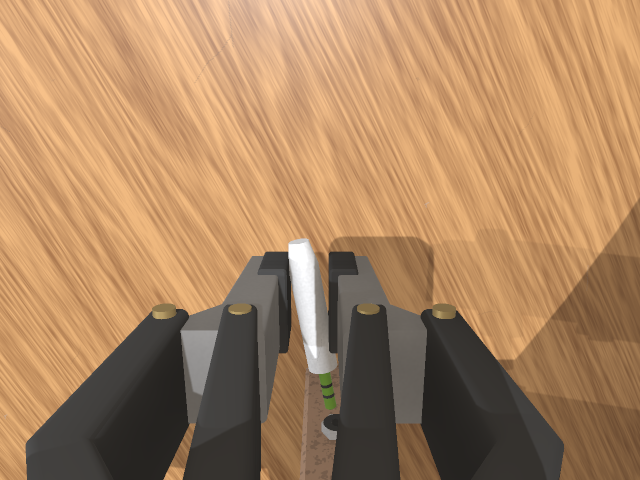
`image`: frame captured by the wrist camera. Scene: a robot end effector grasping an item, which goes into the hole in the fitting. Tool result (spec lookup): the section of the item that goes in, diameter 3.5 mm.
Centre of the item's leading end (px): [331, 407]
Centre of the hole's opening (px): [338, 422]
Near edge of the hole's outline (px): [338, 426]
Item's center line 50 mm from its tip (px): [300, 250]
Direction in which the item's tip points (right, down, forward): [0.17, 0.94, 0.28]
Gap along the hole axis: 6.6 mm
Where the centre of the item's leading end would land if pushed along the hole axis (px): [331, 426]
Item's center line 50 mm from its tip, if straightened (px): [332, 248]

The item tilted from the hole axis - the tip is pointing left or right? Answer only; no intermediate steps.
Right

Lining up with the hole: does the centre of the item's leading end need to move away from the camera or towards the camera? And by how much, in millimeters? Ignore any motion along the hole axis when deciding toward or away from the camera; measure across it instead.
Away, 2.2 mm
